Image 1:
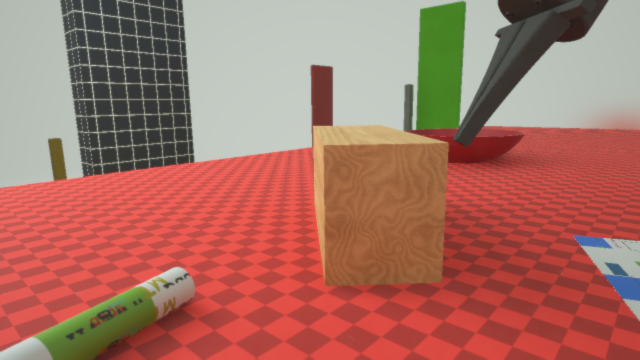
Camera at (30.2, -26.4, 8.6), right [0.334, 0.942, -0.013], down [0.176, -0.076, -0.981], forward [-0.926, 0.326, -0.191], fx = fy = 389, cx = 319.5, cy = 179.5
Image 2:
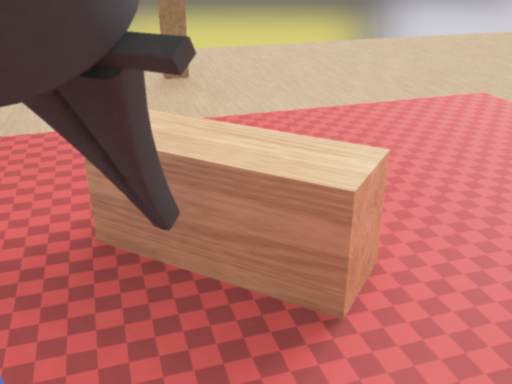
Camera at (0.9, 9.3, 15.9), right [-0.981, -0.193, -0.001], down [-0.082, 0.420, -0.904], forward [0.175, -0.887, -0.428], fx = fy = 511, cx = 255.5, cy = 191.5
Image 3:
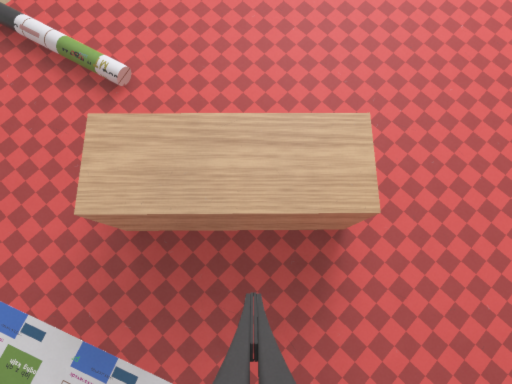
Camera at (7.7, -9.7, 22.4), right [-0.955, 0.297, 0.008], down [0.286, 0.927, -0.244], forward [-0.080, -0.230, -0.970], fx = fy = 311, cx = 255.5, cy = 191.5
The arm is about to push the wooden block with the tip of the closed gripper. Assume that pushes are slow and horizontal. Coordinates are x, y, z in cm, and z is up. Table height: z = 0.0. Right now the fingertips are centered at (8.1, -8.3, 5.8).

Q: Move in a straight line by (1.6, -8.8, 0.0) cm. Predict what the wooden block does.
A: It slides, and turns clockwise by about 25° (seen from above).

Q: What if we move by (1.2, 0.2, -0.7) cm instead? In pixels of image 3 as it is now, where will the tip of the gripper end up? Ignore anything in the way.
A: (233, 310)

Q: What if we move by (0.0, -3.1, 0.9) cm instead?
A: (235, 240)

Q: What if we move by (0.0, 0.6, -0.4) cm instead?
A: (257, 312)
